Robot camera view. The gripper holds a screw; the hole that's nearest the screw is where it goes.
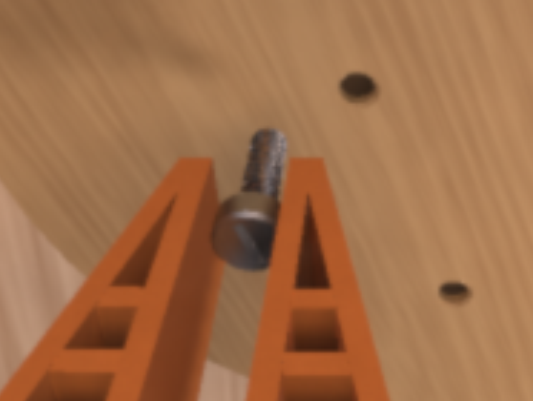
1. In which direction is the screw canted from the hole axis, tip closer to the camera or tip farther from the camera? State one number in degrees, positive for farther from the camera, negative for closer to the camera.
+3

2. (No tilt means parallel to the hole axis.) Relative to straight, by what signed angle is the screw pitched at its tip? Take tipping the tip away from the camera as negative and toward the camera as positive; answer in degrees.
-3°

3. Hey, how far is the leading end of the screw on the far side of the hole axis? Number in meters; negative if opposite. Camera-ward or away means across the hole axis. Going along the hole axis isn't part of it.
+0.002

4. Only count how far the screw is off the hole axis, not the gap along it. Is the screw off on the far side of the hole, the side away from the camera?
Yes

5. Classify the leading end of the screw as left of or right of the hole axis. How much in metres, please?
0.011 m left
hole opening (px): [356, 90]
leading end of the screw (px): [269, 142]
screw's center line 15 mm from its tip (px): [256, 209]
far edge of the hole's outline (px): [354, 106]
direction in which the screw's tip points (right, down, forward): [0.04, -0.62, 0.79]
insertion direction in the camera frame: [0.03, -0.66, 0.75]
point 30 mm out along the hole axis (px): [348, 231]
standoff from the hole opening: 0.012 m
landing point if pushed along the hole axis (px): [277, 92]
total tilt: 3 deg
